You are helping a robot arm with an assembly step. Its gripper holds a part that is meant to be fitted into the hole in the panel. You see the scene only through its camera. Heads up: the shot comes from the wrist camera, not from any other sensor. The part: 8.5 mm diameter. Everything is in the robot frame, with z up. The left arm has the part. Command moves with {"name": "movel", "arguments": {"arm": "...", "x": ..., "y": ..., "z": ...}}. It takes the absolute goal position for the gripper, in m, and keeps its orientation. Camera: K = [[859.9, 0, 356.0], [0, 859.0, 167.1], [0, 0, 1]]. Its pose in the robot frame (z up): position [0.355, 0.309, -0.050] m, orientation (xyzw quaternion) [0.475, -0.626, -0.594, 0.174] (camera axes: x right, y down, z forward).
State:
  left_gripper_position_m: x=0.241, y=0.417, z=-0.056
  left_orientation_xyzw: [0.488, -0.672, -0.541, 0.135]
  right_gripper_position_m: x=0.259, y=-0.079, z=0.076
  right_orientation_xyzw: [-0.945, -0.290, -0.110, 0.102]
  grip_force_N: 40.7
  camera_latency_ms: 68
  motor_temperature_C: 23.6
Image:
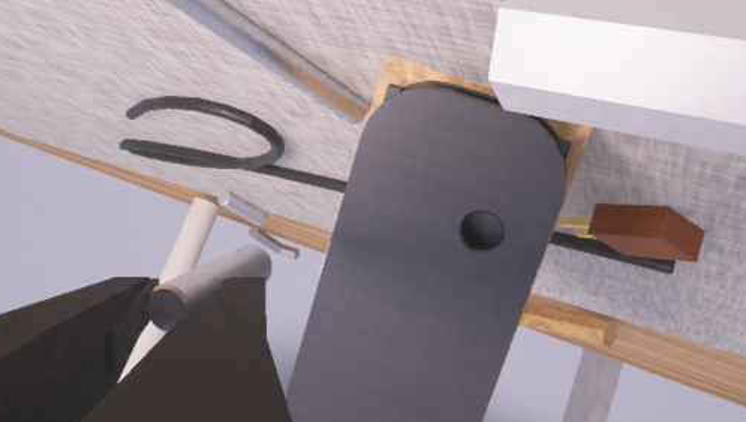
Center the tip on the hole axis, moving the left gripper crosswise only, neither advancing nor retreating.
{"name": "movel", "arguments": {"arm": "left", "x": 0.228, "y": 0.378, "z": -0.067}}
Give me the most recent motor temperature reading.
23.6 C
